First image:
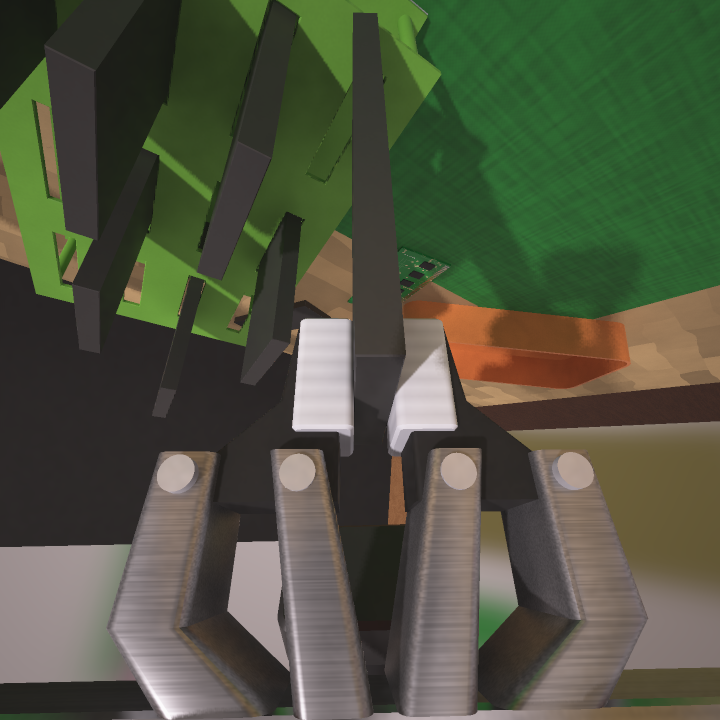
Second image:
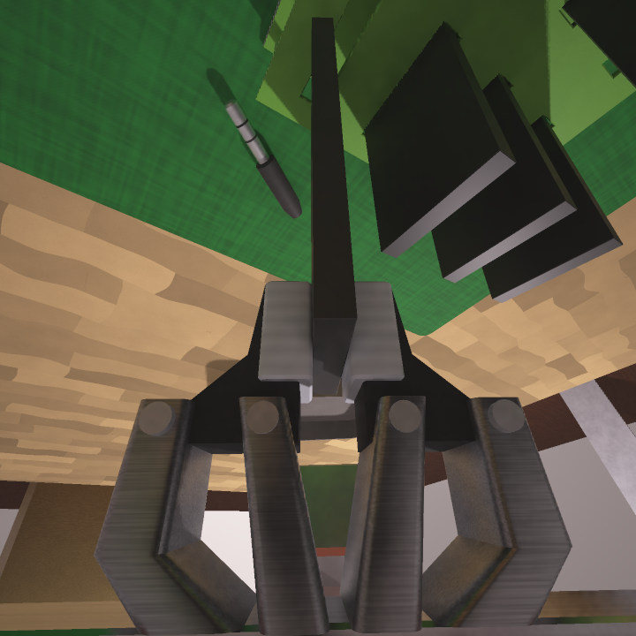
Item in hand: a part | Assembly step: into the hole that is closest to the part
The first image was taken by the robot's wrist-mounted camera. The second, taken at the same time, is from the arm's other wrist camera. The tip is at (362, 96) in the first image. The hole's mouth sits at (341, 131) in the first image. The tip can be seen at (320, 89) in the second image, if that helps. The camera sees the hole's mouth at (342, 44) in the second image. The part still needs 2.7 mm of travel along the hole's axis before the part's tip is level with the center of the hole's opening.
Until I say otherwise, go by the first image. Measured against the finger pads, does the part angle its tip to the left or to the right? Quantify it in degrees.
0°

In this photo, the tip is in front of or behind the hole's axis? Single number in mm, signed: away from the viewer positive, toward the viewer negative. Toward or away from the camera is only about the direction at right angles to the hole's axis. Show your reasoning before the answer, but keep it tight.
The first image: tip at (362, 96), hole at (341, 131)
The second image: tip at (320, 89), hole at (342, 44)
Let g be the gap along the axis, d the offset away from the first image's camera, and s the offset to the right in the first image
s ≈ 6.5 mm
In the first image it looks -9.0 mm out along the axis: 0.49 g + 0.87 d - 0.04 s = -9.0
In the second image it looks 10.4 mm out along the axis: 0.37 g - 0.91 d - 0.19 s = 10.4
Solving: g = 2.8 mm, d = -11.6 mm
Final answer: -11.6

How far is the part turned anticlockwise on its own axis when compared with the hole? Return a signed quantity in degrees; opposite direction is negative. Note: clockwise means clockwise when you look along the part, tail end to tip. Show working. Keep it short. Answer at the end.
Across its tip, its midline runs from (352, 96) to (373, 96)
Matched to the hole, that would run from (353, 90) to (371, 102)
So it's rolled about 29° anticlockwise
Final answer: +29

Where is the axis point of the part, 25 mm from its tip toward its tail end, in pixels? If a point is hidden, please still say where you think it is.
(364, 147)

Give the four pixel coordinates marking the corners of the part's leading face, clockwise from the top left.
(352, 12), (377, 12), (370, 158), (352, 158)

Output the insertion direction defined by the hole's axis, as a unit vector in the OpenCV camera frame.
[-0.01, -0.87, 0.49]

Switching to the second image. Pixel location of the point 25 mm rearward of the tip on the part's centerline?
(321, 134)

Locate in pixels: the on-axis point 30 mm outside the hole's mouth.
(347, 97)

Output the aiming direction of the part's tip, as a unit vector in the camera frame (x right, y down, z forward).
[-0.01, -0.87, 0.49]

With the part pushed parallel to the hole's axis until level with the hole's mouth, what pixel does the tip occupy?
(320, 85)

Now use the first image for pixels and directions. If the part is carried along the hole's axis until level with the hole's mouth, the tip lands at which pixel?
(362, 91)
